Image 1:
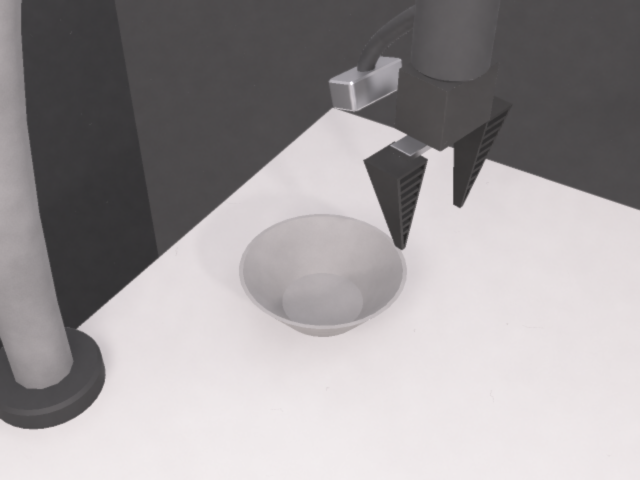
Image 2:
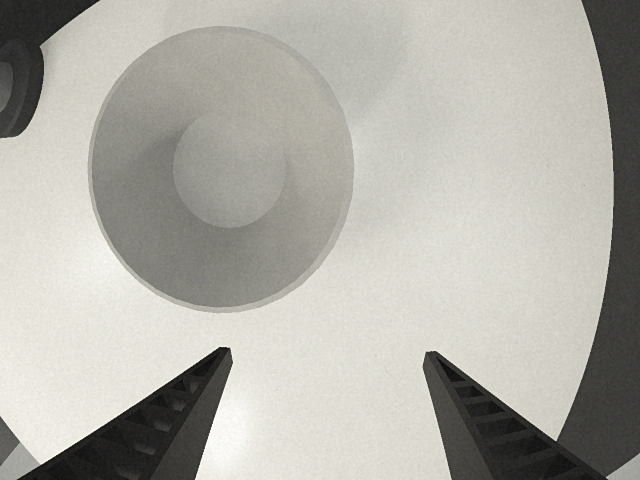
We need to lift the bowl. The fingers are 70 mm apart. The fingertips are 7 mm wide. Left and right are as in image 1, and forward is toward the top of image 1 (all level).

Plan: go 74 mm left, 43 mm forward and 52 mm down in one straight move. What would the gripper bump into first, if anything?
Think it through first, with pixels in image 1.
Path of the gripper's tip: [429, 225] to [336, 238]
Height above the table: 90 mm to 39 mm
Nothing is in the way.
Answer: Nothing
